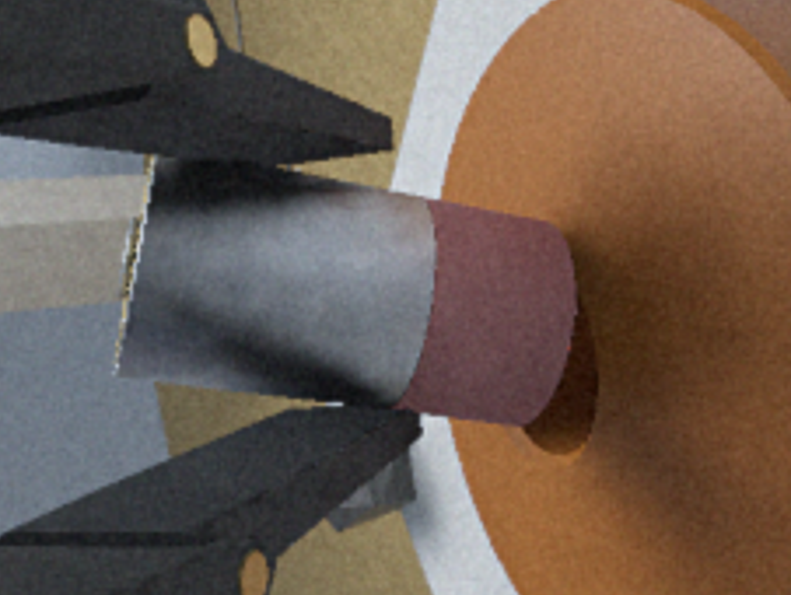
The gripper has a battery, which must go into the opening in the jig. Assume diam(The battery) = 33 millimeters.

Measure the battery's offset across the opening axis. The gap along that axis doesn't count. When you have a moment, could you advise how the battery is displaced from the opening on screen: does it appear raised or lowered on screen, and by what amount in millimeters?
Raised, 6.0 mm

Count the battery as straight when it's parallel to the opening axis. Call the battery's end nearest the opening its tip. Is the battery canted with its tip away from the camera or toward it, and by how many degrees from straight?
Tip toward the camera, 4.1°

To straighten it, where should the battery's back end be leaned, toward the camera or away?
It should be leaned toward the camera.

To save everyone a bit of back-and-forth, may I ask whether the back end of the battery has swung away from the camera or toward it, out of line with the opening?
Away

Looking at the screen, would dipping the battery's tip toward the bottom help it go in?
No

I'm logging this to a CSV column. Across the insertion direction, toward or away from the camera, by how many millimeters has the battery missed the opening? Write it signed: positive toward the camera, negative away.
8.8

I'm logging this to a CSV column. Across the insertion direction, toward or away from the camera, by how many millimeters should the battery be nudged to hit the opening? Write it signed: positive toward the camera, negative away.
-8.8

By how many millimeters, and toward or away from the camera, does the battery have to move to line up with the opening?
8.8 mm away from the camera.
